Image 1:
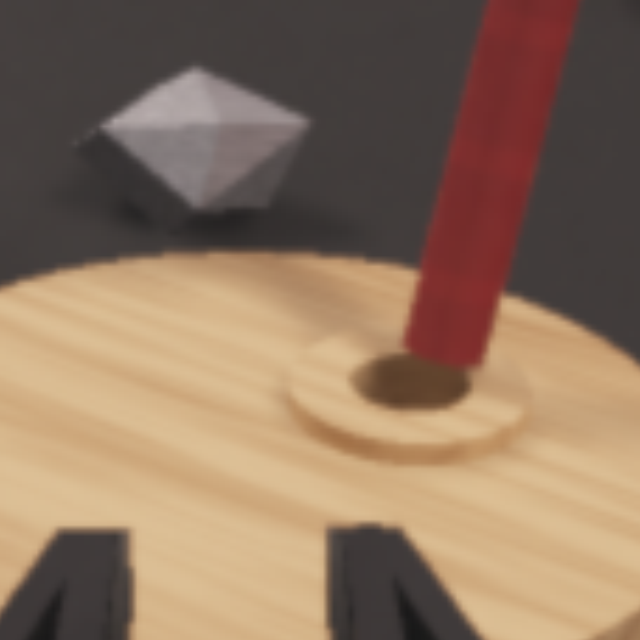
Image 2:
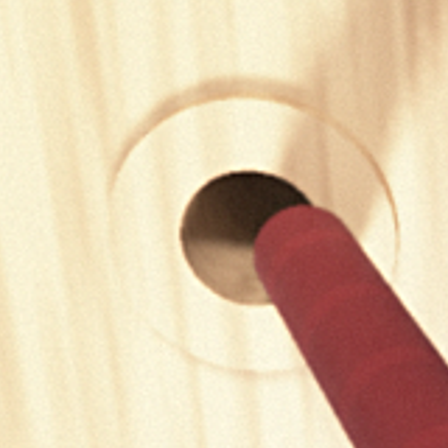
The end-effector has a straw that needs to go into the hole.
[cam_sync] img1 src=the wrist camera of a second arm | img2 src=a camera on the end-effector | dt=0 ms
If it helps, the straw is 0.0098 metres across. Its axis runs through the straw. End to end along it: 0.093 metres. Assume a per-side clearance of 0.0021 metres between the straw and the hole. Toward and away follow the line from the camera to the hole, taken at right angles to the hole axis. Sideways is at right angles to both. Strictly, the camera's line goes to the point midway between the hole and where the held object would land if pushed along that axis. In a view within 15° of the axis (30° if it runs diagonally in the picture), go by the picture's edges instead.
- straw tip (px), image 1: (442, 355)
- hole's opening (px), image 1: (410, 382)
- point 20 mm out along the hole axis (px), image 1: (421, 220)
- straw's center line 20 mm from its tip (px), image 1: (486, 185)
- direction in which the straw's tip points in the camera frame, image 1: [-0.24, 0.95, 0.19]
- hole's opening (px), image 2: (252, 239)
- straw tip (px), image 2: (304, 254)
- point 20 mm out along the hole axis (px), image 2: (216, 313)
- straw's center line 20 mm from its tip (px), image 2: (352, 328)
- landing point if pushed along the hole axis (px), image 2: (306, 248)
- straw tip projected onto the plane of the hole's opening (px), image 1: (441, 369)
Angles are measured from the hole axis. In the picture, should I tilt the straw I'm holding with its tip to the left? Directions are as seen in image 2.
No
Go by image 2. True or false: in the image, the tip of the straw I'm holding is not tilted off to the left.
False
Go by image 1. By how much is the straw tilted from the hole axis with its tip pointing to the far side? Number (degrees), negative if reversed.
-16
